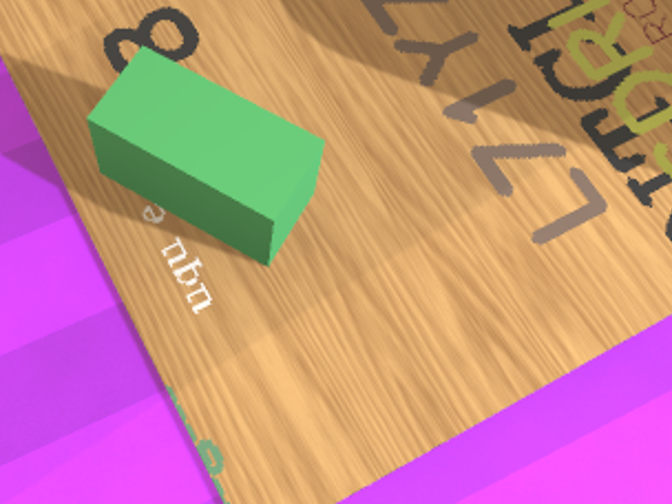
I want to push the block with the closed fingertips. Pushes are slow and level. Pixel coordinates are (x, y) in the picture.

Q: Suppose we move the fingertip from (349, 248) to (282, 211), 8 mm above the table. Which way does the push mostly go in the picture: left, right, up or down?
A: left

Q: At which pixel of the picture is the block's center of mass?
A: (206, 157)

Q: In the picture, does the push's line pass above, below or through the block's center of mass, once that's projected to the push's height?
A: Through it

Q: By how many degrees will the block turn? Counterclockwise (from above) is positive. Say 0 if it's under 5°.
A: 0
